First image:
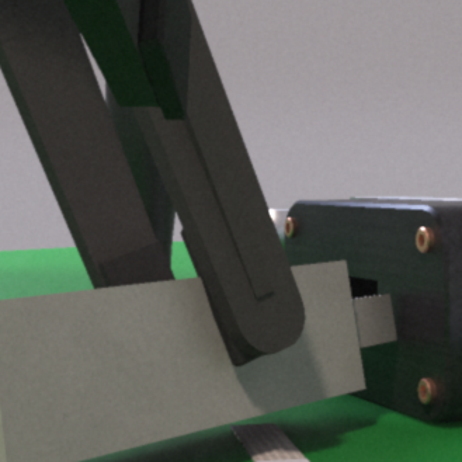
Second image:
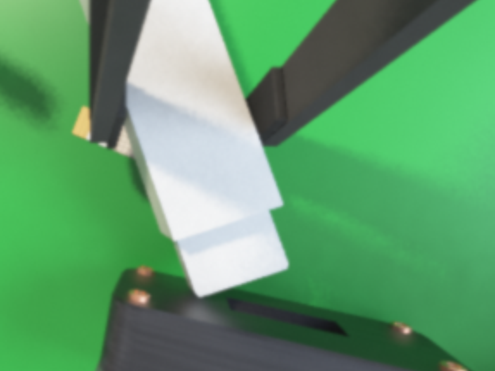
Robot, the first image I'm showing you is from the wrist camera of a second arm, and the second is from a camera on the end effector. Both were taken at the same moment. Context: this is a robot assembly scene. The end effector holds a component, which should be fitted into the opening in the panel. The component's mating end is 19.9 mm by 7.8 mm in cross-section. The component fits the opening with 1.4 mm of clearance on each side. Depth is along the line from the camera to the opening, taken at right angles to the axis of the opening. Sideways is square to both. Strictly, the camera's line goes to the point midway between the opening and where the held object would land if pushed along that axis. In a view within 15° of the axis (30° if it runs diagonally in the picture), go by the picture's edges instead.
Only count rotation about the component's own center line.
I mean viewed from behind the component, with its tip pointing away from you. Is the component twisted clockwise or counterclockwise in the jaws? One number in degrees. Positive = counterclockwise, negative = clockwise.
-3

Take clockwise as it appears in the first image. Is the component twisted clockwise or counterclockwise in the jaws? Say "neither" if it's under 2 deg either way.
Clockwise

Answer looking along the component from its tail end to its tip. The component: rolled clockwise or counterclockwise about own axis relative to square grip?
Clockwise
